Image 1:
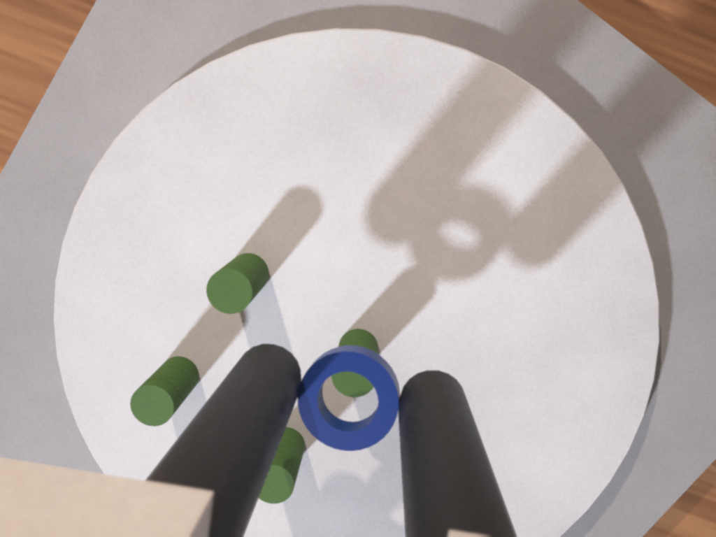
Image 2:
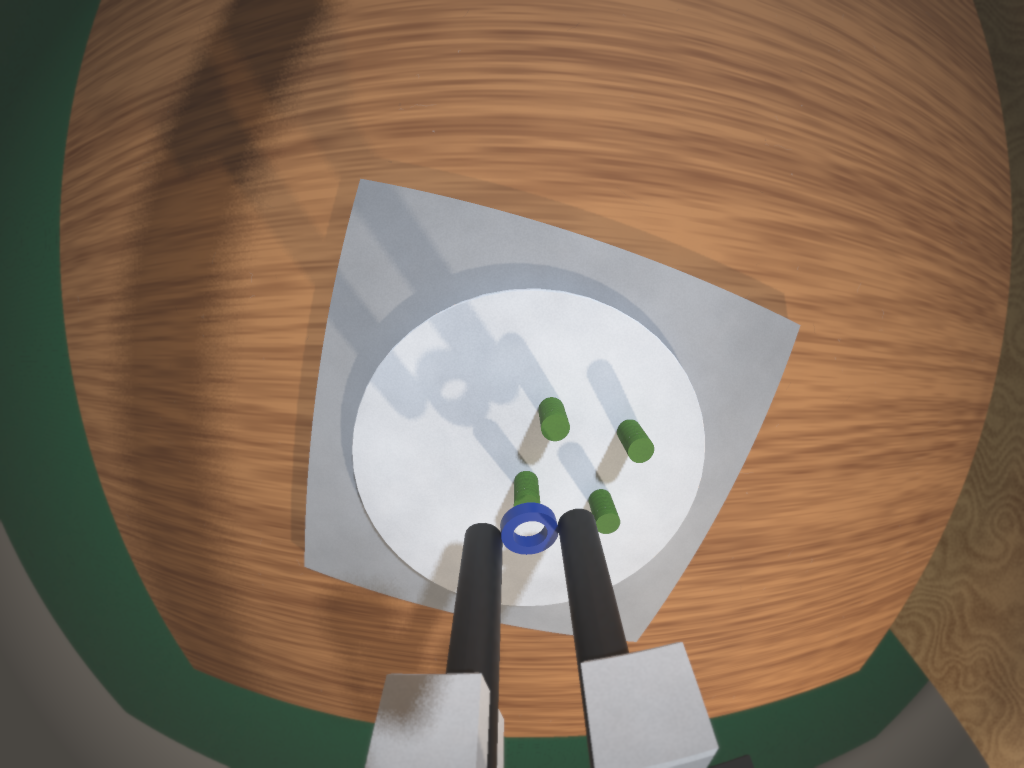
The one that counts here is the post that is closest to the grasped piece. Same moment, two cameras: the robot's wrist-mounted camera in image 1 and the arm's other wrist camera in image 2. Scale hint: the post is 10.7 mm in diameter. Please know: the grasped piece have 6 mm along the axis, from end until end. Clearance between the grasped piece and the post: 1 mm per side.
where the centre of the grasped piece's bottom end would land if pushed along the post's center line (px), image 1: (354, 373)
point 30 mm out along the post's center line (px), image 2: (529, 553)
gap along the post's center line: 11.4 mm
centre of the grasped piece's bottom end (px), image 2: (528, 523)
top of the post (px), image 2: (527, 505)
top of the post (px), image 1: (354, 376)

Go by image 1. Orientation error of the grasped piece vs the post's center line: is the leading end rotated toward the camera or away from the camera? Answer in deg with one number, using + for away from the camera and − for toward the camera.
6

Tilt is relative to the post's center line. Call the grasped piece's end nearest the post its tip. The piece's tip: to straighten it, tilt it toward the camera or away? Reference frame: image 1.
Toward, by 6°.
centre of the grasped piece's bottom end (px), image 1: (351, 393)

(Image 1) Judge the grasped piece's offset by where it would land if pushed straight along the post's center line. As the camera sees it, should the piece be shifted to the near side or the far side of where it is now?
the far side

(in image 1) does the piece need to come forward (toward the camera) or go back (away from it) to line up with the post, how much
back, 0.8 mm
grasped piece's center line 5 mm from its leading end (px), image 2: (529, 532)
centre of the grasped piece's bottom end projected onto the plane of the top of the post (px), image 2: (527, 507)

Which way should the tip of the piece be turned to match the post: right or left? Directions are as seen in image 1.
Left

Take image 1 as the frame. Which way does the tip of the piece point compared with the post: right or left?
Right
